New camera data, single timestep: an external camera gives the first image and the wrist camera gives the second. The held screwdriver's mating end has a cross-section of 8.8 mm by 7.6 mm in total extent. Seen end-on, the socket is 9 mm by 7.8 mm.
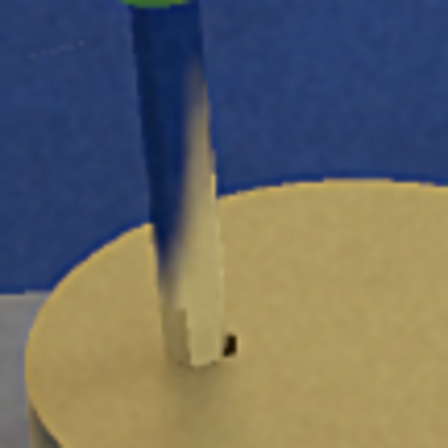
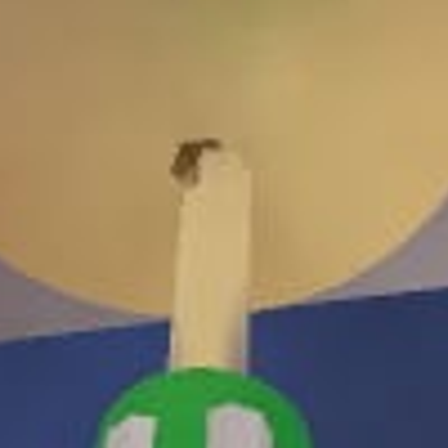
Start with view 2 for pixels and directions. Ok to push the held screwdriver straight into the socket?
No. Roll the held screwdriver 8 degrees counterclockwise, as seen from its tail end. Move the held screwdriver 2 mm left and 1 mm toward the camera. Then guide it straight in.
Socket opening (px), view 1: (205, 345)
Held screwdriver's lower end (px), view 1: (196, 352)
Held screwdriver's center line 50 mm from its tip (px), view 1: (166, 29)
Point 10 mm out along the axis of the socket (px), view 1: (202, 283)
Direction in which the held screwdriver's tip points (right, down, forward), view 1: [-0.02, 0.88, 0.47]
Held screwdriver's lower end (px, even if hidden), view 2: (218, 173)
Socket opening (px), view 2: (203, 166)
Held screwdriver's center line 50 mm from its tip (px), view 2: (206, 392)
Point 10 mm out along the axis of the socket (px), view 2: (198, 200)
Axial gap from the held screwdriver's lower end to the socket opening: 0 mm
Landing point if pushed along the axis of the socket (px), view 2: (218, 172)
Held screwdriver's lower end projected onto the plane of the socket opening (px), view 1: (196, 354)
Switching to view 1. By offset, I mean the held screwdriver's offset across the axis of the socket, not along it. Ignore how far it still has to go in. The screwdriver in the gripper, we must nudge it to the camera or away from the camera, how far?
Away from the camera, 2 mm.
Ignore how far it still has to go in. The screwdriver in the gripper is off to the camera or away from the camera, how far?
To the camera, 2 mm.
